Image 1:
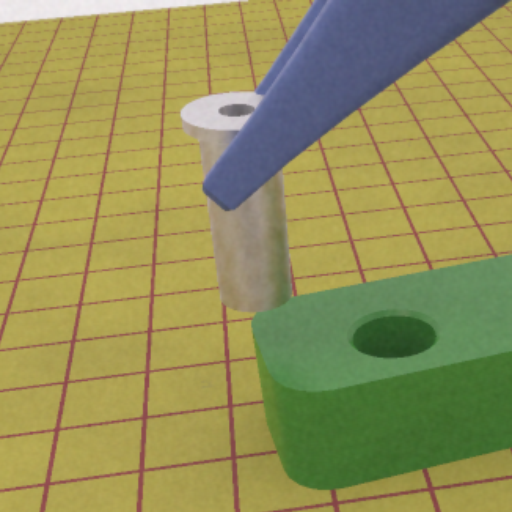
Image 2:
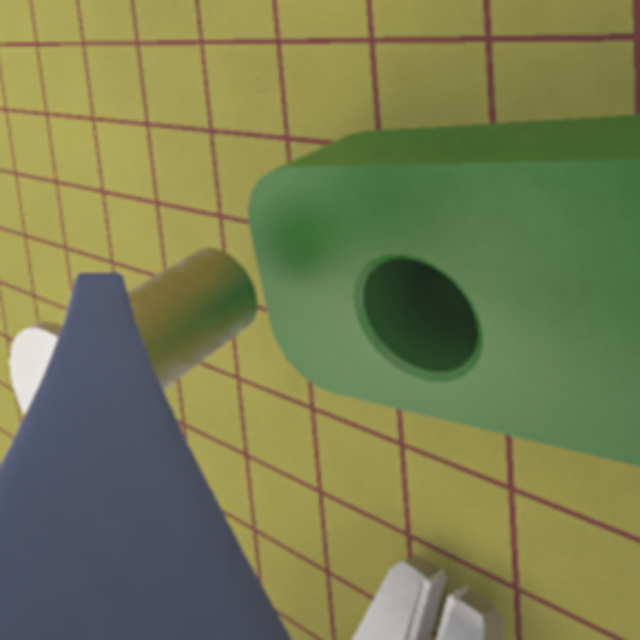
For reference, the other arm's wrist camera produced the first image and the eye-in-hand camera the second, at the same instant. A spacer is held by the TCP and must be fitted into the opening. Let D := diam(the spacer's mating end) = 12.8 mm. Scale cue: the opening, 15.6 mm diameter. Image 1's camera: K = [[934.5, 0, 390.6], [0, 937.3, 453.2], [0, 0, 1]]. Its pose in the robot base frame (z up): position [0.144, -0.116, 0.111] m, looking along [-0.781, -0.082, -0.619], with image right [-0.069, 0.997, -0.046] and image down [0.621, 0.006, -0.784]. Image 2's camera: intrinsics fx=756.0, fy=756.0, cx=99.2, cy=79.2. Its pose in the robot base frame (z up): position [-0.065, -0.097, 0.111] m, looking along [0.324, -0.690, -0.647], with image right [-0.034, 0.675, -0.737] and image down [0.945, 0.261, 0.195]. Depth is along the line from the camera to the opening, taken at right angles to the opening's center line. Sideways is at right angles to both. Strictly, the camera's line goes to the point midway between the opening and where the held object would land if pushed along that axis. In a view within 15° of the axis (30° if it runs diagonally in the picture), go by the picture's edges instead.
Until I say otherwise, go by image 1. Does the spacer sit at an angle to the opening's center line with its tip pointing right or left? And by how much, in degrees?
left, 2°
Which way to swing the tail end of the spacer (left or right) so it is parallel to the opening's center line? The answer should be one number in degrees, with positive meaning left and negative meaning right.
2
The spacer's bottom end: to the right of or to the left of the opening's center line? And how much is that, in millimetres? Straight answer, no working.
left, 24.0 mm
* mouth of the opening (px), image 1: (394, 332)
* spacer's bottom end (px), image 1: (256, 293)
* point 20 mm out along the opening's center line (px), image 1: (388, 231)
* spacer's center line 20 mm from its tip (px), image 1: (244, 185)
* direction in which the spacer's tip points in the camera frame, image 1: [0.00, 0.78, 0.63]
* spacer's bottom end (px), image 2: (220, 289)
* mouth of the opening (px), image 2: (414, 317)
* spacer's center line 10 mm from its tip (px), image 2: (176, 318)
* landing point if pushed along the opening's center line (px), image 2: (262, 264)
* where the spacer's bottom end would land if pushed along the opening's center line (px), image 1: (263, 343)
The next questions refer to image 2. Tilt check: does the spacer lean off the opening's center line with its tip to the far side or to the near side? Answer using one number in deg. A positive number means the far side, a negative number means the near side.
1
